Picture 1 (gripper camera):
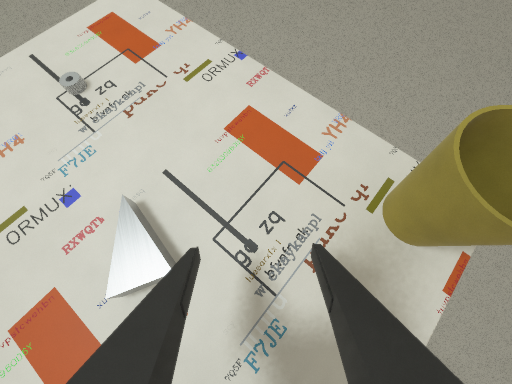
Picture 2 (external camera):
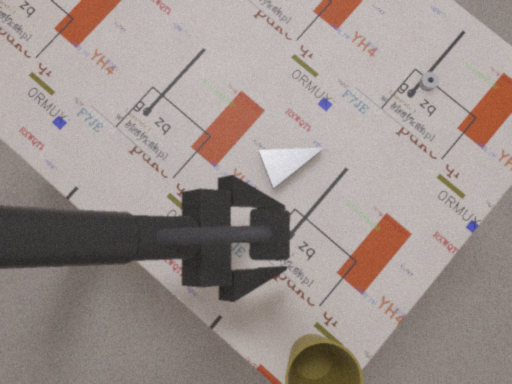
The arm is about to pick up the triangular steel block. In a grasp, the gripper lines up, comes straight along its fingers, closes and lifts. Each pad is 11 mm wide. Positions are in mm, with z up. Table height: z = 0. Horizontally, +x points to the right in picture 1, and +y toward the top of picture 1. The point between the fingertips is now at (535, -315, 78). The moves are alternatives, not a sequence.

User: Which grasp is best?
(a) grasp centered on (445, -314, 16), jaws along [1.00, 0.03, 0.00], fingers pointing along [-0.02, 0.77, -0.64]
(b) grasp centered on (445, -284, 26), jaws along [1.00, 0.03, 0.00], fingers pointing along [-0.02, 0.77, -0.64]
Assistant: (a)

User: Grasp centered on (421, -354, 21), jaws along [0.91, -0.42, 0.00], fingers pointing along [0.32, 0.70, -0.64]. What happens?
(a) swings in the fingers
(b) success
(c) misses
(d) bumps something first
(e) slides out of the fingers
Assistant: c

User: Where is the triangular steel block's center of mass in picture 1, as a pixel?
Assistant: (140, 253)
